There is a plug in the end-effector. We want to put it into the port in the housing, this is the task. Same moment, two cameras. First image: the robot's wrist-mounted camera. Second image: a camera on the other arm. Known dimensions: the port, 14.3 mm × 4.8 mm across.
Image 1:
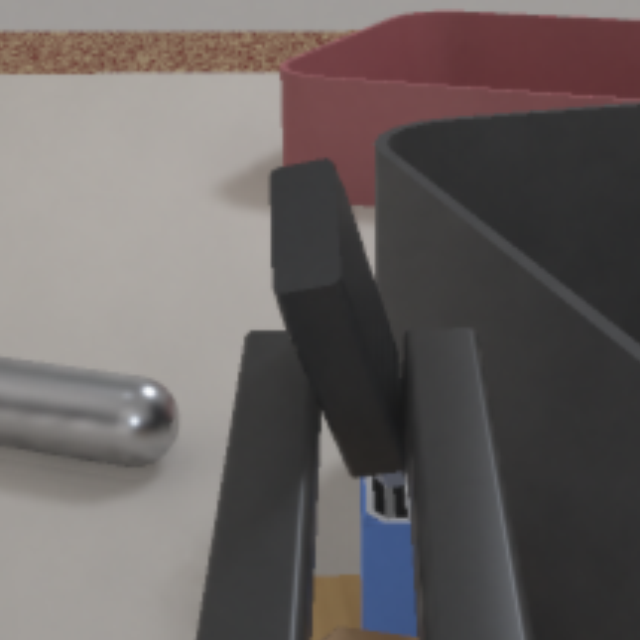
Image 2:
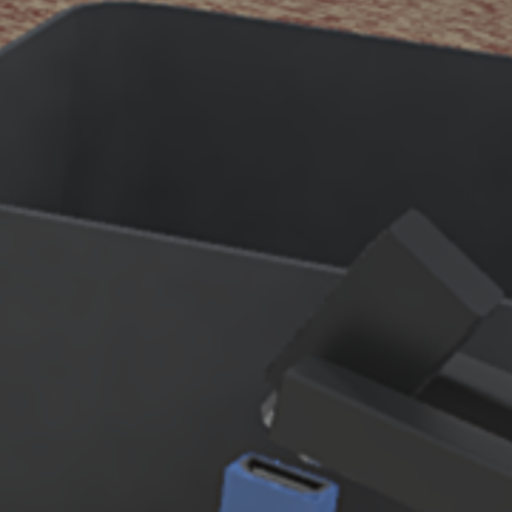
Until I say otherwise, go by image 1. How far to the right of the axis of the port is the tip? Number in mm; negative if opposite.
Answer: 0
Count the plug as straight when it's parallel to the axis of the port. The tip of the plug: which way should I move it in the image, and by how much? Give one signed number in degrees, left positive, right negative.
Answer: 11°
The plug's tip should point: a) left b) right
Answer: a
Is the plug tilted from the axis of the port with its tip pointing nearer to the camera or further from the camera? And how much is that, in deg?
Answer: Further, 32 deg
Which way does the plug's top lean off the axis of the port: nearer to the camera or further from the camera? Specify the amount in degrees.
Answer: Nearer, 32 deg
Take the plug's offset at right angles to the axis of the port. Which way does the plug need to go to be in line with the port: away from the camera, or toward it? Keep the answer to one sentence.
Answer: It needs to go away from the camera.
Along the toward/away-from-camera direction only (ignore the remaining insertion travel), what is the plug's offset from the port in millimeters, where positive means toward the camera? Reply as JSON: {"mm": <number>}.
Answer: {"mm": 1}
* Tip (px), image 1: (387, 445)
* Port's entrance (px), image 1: (389, 493)
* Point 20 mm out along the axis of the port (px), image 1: (388, 367)
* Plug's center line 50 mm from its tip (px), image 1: (304, 223)
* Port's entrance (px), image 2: (282, 475)
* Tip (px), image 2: (291, 435)
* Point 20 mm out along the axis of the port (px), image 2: (296, 371)
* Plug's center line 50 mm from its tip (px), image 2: (447, 262)
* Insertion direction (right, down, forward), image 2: [-0.07, 0.89, 0.44]
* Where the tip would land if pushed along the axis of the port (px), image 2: (285, 478)
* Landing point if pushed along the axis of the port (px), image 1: (387, 496)
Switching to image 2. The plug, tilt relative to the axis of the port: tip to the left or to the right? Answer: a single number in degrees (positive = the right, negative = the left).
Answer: -22
